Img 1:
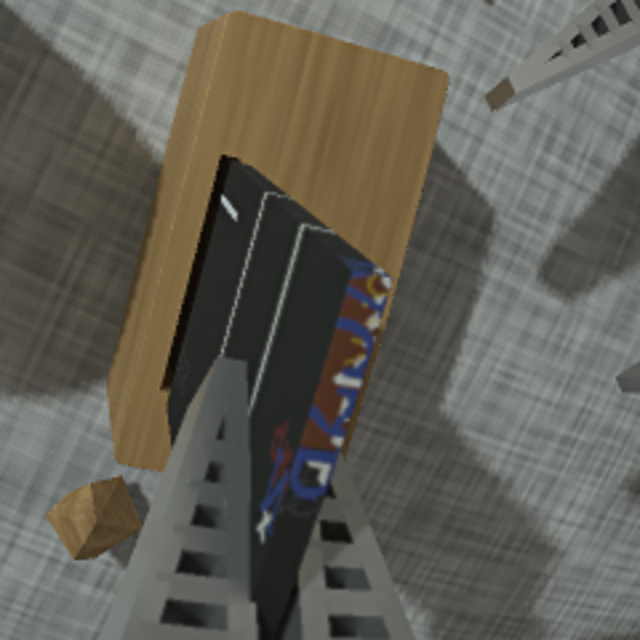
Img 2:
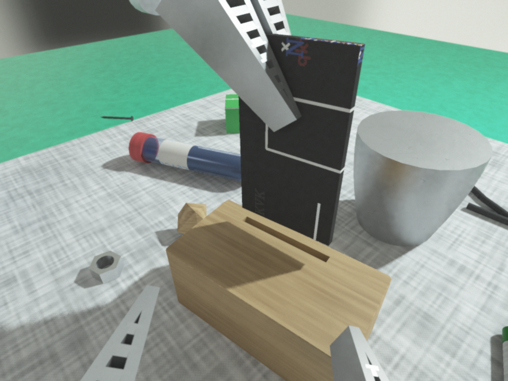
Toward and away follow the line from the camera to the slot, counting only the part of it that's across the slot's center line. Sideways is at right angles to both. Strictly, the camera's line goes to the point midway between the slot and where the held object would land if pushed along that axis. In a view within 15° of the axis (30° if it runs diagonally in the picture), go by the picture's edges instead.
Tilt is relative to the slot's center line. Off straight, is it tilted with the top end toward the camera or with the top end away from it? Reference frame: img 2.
Top away
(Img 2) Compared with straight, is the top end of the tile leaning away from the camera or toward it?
Away
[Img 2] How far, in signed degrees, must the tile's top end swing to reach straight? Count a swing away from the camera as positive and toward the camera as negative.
-3°
